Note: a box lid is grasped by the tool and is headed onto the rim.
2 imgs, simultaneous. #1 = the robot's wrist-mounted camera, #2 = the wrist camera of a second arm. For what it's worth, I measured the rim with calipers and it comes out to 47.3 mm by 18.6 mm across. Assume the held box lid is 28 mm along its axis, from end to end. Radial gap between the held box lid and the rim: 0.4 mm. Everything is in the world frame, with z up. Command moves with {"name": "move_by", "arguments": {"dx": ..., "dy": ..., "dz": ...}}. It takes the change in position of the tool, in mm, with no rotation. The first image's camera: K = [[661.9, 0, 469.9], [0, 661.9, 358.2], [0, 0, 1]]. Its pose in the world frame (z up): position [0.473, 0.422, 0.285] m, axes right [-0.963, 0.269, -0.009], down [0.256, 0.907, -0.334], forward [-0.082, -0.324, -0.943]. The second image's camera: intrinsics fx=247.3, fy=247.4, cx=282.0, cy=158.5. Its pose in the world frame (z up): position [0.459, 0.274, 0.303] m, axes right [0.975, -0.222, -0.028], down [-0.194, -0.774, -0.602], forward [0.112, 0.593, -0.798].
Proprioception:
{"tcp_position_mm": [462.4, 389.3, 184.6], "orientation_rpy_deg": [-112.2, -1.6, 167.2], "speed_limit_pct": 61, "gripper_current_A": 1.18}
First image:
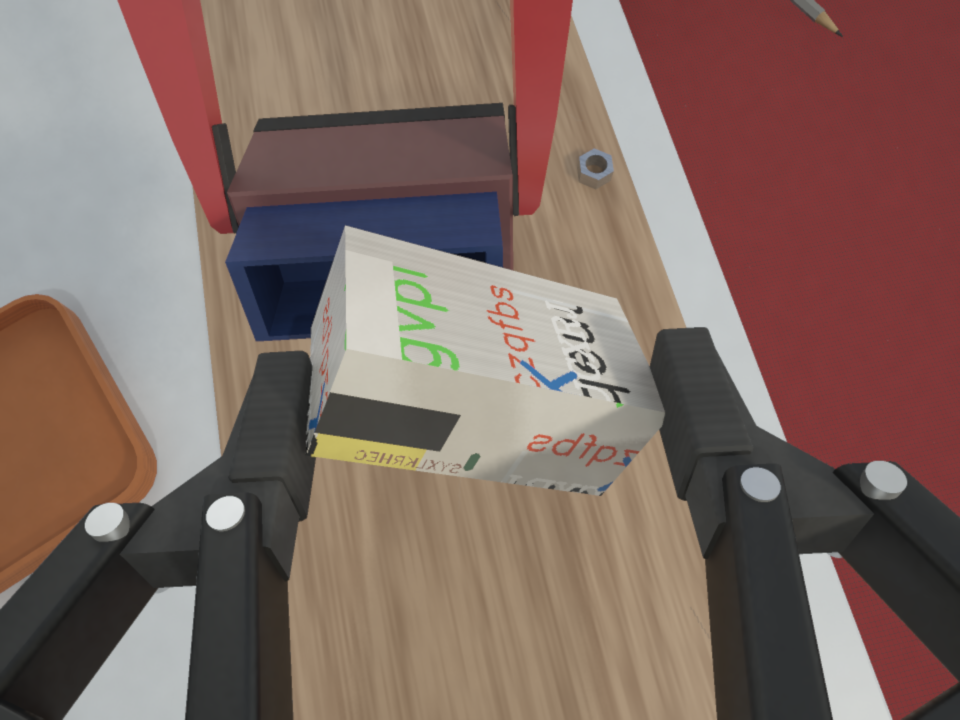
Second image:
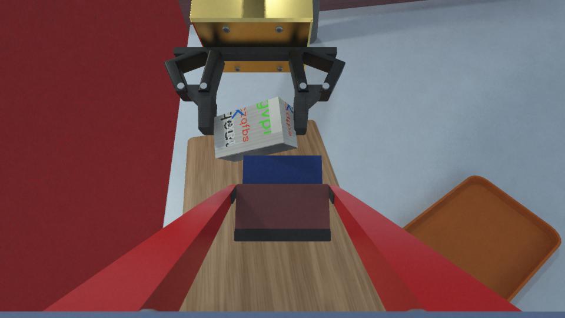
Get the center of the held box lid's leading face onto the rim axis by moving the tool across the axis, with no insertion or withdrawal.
{"name": "move_by", "arguments": {"dx": 16.4, "dy": -4.6, "dz": 1.2}}
